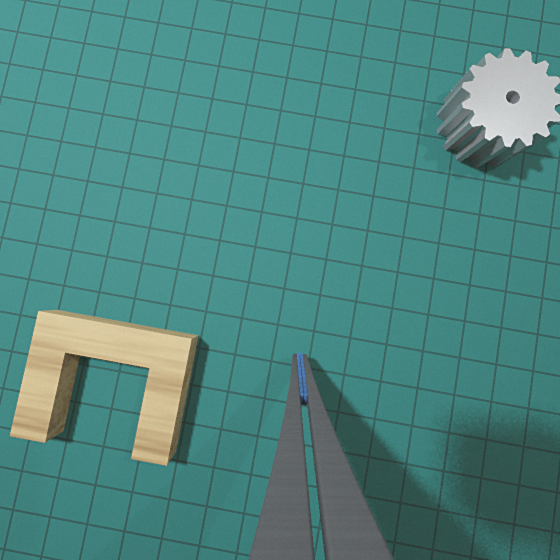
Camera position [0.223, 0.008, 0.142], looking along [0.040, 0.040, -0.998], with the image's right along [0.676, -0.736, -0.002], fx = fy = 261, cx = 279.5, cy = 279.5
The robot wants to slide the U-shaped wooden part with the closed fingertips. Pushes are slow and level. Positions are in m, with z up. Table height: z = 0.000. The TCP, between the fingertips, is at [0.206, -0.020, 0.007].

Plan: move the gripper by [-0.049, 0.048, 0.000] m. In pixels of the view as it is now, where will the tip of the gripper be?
[165, 363]

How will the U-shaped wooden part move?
It slides along with almost no turn.

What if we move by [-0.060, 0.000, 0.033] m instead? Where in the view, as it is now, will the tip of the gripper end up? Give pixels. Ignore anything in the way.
[198, 498]

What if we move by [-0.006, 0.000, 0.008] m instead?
[292, 371]
